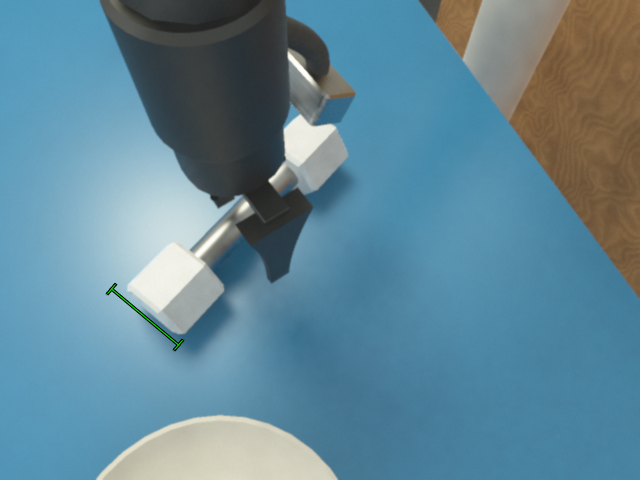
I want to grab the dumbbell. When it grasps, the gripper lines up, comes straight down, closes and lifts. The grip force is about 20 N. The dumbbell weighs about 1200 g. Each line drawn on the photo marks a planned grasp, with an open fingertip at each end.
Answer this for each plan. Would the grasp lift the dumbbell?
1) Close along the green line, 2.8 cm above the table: No
